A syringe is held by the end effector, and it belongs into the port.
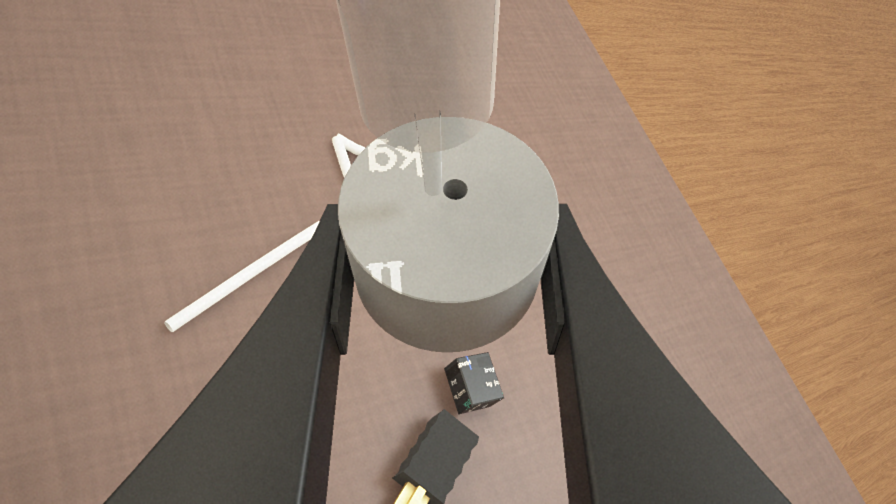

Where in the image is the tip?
(433, 188)

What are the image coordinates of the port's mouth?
(455, 189)

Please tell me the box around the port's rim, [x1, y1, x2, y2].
[442, 179, 467, 199]

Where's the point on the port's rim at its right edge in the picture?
(467, 189)

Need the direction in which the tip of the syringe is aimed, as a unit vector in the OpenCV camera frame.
[0.03, 0.48, 0.88]

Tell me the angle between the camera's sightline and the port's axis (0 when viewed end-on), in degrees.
34.4°

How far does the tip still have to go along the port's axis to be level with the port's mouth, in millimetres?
4.7 mm

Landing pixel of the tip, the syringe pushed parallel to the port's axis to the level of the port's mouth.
(433, 204)

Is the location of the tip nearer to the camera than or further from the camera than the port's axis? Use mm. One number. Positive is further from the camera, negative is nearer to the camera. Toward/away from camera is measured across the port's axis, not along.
-3.2

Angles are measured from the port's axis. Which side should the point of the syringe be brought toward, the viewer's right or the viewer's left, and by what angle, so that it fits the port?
The viewer's left, 2.1°

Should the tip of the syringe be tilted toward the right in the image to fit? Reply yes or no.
no

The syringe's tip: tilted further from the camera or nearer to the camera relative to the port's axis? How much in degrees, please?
Nearer, 0.4°
